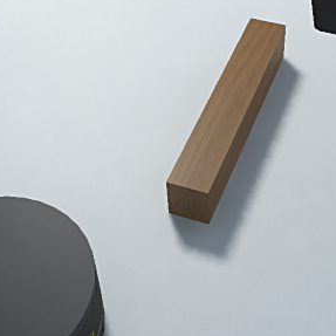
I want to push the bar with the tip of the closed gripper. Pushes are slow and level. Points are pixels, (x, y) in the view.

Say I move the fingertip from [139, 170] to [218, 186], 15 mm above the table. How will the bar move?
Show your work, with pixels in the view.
In the view, it goes mostly right.
The center of mass is at [231, 112]. Projected to the push's height, it's at [231, 106].
The push's line passes below the center of mass.
Pushing right, below the center of mass, turns it counterclockwise.
Answer: It slides, and turns counterclockwise by about 20° (seen from above).
